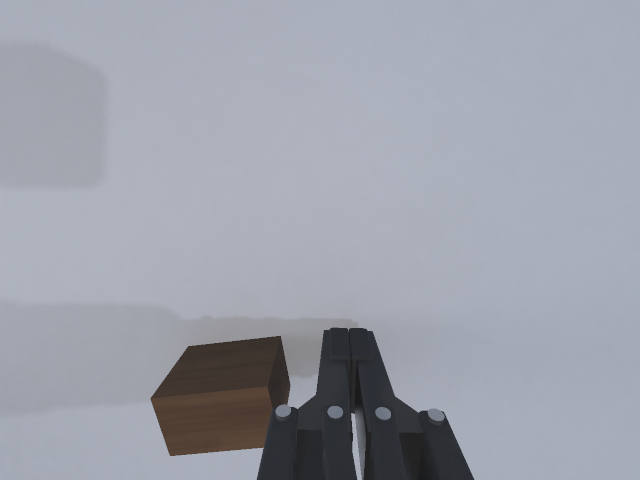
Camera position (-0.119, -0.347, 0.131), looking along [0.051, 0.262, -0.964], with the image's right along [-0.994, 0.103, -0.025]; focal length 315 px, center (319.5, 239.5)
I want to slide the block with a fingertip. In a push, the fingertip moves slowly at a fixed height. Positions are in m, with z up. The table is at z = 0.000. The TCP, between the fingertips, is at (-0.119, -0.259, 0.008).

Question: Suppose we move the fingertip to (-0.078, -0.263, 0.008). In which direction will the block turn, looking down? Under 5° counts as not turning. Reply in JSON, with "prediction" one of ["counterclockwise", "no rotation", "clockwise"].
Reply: {"prediction": "counterclockwise"}
